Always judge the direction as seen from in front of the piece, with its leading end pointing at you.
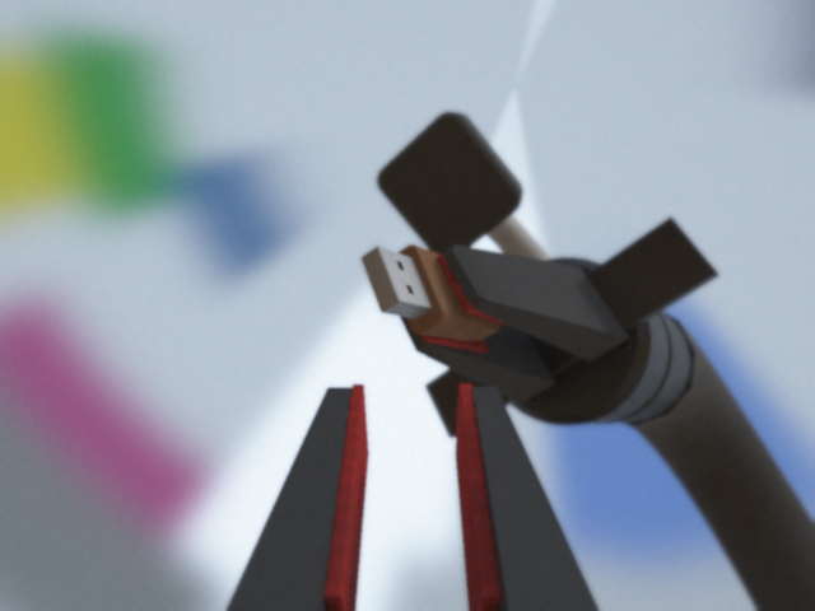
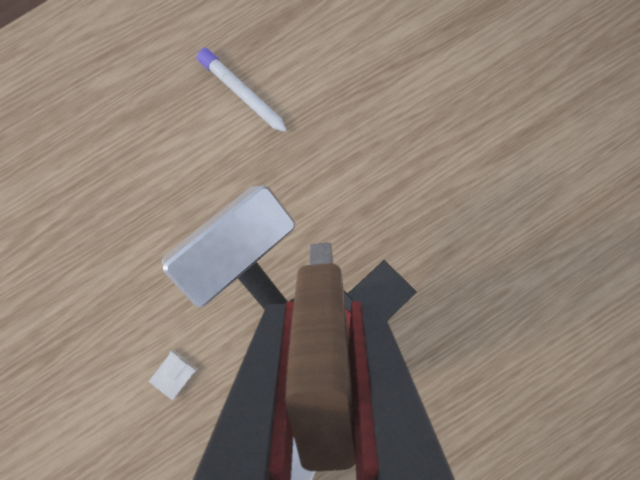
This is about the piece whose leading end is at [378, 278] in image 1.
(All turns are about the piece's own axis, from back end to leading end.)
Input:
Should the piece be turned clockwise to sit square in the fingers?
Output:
No
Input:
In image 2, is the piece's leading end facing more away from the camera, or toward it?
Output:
Away
